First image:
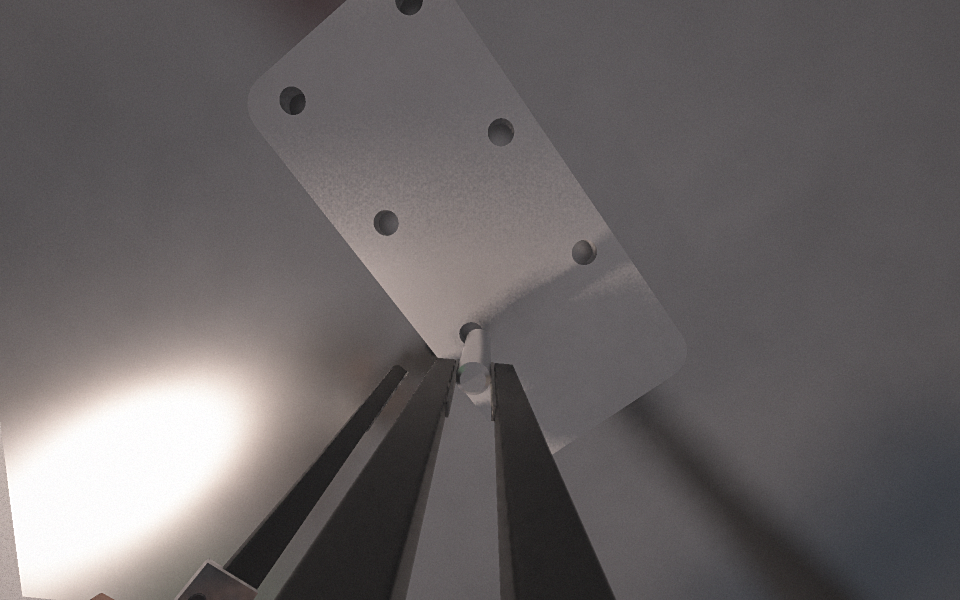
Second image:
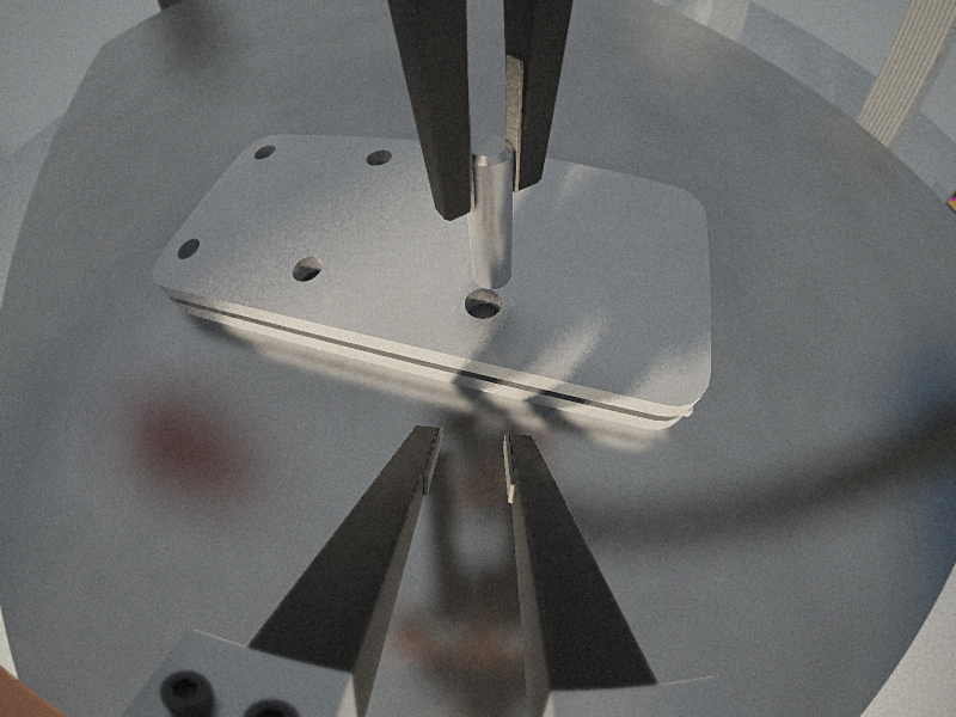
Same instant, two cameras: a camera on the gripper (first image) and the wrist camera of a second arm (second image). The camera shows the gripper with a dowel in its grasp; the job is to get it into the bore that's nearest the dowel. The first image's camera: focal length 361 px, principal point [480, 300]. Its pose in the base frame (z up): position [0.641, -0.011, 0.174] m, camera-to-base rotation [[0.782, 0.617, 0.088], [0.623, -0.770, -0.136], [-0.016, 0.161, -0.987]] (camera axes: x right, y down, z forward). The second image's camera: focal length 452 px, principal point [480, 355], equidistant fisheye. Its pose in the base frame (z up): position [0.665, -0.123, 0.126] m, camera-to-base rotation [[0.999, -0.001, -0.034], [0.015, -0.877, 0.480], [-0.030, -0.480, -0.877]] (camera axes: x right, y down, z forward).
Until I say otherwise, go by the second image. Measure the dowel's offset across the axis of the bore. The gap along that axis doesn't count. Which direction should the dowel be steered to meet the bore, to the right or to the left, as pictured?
It should be steered to the left.
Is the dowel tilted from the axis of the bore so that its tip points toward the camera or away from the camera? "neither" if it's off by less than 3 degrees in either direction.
neither
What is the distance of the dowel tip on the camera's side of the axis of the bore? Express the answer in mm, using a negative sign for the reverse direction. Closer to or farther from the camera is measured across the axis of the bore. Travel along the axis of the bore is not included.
-2.0
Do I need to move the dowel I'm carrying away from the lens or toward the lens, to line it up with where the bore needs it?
I need to move it toward the lens.
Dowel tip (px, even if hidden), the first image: [478, 340]
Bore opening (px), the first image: [471, 334]
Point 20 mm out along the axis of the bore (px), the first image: [469, 347]
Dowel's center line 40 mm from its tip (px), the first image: [473, 375]
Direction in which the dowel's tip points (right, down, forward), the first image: [0.04, -0.16, 0.99]
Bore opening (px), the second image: [483, 303]
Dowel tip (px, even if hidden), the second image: [492, 276]
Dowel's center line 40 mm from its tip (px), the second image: [487, 160]
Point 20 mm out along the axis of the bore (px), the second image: [481, 258]
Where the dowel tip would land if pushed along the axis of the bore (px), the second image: [492, 297]
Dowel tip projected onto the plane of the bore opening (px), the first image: [479, 334]
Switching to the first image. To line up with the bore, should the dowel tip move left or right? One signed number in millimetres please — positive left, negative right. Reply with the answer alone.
+3.4
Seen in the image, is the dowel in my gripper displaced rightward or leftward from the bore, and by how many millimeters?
Rightward, 3.4 mm
